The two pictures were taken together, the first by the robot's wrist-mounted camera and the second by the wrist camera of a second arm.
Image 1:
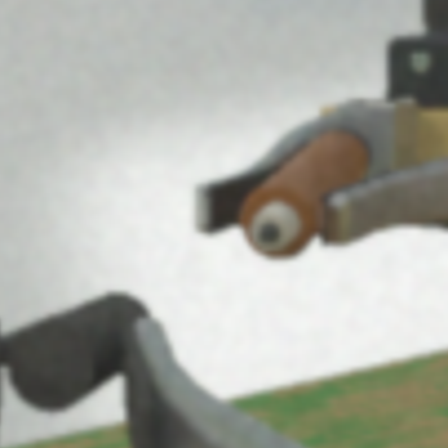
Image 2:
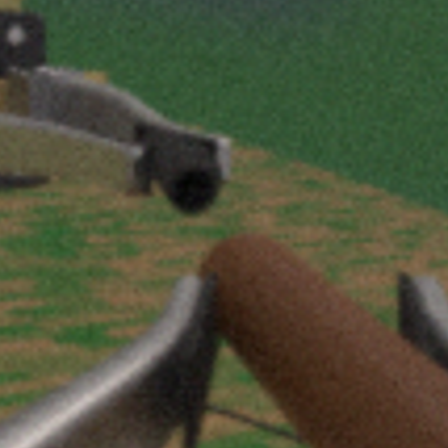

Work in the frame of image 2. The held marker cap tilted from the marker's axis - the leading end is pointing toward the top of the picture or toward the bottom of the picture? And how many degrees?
7 degrees down

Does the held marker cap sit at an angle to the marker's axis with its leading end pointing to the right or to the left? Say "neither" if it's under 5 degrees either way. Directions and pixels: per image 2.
neither

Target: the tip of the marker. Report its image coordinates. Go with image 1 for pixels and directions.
(264, 238)

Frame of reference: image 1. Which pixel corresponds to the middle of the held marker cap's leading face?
(119, 329)

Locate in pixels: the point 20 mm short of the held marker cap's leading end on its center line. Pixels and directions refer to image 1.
(75, 352)

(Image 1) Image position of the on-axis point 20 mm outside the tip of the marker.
(241, 262)

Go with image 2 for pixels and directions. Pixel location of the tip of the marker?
(225, 262)

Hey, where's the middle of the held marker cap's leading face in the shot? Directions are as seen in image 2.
(193, 190)

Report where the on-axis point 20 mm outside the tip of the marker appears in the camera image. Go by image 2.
(198, 235)

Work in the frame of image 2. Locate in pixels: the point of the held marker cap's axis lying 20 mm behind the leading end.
(172, 163)

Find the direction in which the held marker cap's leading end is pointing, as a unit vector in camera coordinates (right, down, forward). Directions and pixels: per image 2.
[0.27, 0.27, -0.93]

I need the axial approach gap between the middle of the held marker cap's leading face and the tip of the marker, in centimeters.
6.3

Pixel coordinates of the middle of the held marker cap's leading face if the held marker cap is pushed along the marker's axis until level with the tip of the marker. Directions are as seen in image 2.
(276, 259)

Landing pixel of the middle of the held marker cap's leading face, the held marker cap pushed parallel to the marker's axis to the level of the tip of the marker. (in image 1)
(220, 237)

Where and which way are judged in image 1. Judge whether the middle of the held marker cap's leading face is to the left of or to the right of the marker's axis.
Left

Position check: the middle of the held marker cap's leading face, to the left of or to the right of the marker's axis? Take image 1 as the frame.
Left

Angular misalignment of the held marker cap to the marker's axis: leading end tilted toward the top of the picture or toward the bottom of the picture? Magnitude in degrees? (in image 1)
7 degrees down
